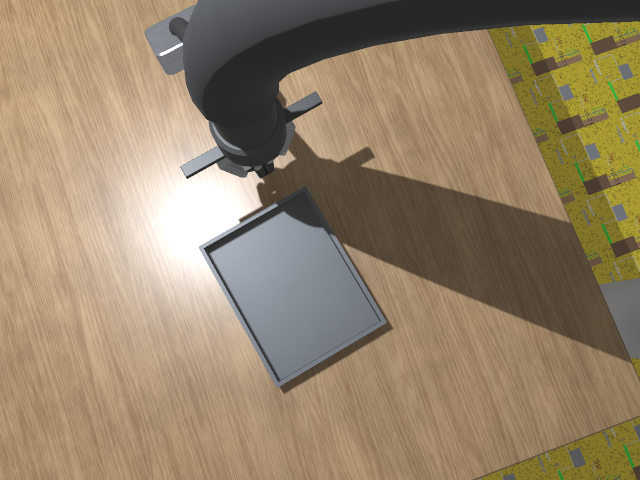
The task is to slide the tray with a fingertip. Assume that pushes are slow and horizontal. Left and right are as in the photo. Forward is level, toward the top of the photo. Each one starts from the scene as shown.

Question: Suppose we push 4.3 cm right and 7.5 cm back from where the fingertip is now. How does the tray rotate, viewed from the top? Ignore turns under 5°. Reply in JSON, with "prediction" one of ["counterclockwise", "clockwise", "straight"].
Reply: {"prediction": "clockwise"}

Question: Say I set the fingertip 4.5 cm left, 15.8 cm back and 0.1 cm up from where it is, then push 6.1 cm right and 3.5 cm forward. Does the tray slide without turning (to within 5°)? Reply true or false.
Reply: true

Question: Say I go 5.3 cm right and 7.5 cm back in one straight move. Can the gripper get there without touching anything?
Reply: No.

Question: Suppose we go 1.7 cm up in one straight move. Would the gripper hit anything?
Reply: No.

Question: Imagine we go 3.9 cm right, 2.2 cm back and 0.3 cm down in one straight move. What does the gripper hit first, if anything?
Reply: The tray
